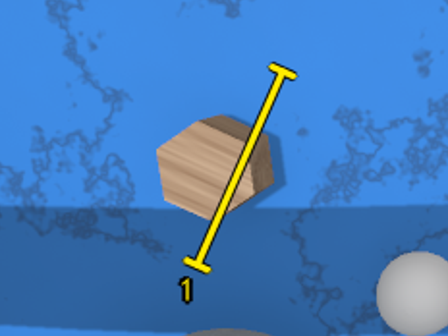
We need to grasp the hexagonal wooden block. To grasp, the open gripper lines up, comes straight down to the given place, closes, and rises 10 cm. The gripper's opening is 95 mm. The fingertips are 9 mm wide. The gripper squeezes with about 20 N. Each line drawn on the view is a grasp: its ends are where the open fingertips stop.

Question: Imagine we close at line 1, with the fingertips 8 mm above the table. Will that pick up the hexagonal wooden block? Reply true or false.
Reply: true
